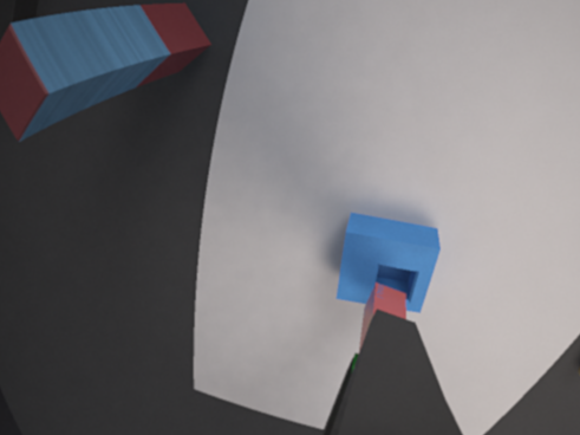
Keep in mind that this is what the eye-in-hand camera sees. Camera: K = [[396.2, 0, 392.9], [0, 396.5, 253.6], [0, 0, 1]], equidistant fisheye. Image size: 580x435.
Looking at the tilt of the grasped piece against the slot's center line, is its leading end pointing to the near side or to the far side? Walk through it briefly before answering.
If it were straight, the grasped piece would be seen about 40° from end-on
It's seen about 32° from end-on
Its rear end leans 40 - 32 = 8° to the near side, so its leading end points to the far side
Final answer: Far side
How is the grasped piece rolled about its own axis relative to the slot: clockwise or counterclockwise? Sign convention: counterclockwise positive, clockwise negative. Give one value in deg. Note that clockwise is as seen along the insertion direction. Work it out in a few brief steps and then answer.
Across its leading end, its midline runs from [371, 295] to [398, 305]
Matched to the slot, that would run from [370, 297] to [398, 302]
So it's rolled about 12° clockwise
Final answer: -12
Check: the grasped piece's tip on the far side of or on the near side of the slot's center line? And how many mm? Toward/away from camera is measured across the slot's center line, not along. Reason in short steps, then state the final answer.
Leading end at [384, 300], slot at [394, 284]
Gap along the axis ≈ 8.5 mm
Pushed straight in, it lands at [385, 288]
Its miss has a component of 4.7 px to the far side
Scale that way ≈ 1.62 px/mm
Offset = 4.7 / 1.62 = 2.9 mm
Final answer: Far side, 2.9 mm
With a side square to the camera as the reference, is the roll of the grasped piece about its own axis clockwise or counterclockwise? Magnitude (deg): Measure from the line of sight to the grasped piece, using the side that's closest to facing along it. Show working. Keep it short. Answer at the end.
Across its leading end, its midline runs from [371, 295] to [398, 305]
Square to the camera, that would run from [370, 299] to [399, 300]
So it's rolled about 20° clockwise
Final answer: Clockwise, 20°
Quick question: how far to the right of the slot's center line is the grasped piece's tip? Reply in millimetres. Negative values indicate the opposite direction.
-4.1
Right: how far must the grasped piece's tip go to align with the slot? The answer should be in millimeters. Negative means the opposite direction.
4.1
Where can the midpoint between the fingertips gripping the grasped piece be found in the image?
[379, 344]
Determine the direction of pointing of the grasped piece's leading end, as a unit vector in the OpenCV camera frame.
[0.01, -0.43, 0.90]
